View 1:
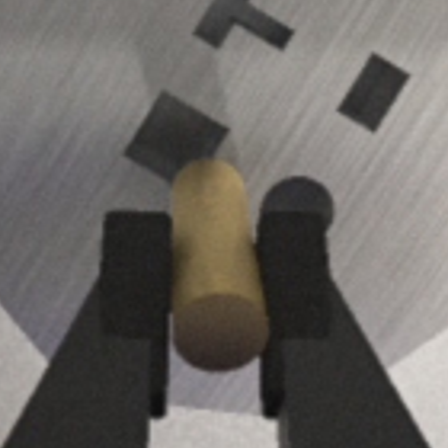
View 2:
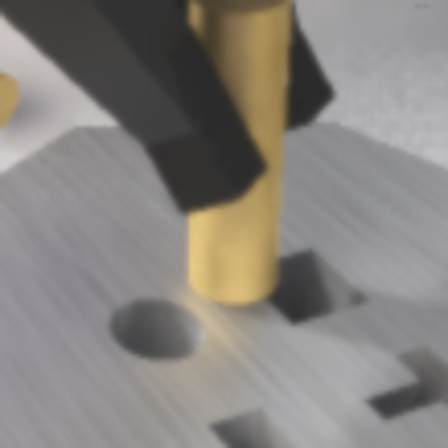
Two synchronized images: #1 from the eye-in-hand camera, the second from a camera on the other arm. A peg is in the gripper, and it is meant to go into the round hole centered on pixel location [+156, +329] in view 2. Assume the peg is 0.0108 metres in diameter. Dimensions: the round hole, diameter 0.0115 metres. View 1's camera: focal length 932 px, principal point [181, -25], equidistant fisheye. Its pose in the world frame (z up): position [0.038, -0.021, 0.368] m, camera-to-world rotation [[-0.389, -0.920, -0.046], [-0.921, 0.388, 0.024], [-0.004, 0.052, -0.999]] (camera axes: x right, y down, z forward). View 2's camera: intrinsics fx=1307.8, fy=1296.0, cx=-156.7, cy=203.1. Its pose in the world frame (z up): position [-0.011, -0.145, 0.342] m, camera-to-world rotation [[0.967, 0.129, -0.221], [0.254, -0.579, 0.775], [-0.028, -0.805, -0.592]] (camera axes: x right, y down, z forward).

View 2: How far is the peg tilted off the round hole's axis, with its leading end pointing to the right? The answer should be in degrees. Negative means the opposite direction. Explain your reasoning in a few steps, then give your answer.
Leading end at [232, 278]
30 mm back along its center line: [238, 69]
If it were straight, that would be at [271, 76]
The difference has a component of 34.2 px to the left
At about 9.1 px/mm, that's 34.2 / 9.1 = 3.8 mm
Its tail end leans asin(3.8 / 30) = 7° that way, so its leading end points to the right
Answer: +7

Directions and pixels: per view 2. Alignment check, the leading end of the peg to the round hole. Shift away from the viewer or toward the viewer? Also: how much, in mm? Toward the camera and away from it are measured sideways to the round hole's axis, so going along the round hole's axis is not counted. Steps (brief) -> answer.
View 2: leading end at [232, 278], round hole at [156, 329]
View 1: leading end at [207, 191], round hole at [297, 212]
Let g be the gap along the axis, d the offset away from view 2's camera, and s the offset to the right in view 2
s ≈ 8.0 mm
In view 2 it looks 8.1 mm out along the axis: 0.76 g + 0.66 d - 0.02 s = 8.1
In view 1 it looks -11.3 mm across the axis (right is positive): -1.0 d + 0.04 s = -11.3
Solving: g = 0.8 mm, d = 11.6 mm
Answer: 11.6 mm toward

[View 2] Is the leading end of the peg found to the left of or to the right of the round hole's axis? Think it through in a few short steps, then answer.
Leading end at [232, 278], round hole at [156, 329]
Gap along the axis ≈ 0.8 mm
Pushed straight in, it lands at [231, 283]
Its miss has a component of 66.3 px to the right
Scale that way ≈ 8.29 px/mm
Offset = 66.3 / 8.29 = 8.0 mm
Answer: Right

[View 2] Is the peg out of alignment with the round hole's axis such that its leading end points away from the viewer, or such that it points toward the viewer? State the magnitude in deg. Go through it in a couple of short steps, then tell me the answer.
If it were straight, the peg would be seen about 52° from end-on
It's seen about 54° from end-on
Its tail end leans 54 - 52 = 2° away from the viewer, so its leading end points toward the viewer
Answer: 2° toward
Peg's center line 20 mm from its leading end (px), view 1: [212, 253]
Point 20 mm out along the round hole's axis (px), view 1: [315, 257]
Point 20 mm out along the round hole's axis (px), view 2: [176, 198]
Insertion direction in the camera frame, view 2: [0.03, 0.81, 0.59]
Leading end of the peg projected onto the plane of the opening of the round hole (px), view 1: [207, 190]

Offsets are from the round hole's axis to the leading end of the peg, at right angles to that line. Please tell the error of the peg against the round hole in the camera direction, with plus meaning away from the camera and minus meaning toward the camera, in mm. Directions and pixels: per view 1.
-6.9 mm

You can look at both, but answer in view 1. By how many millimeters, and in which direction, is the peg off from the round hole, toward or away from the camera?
6.9 mm toward the camera
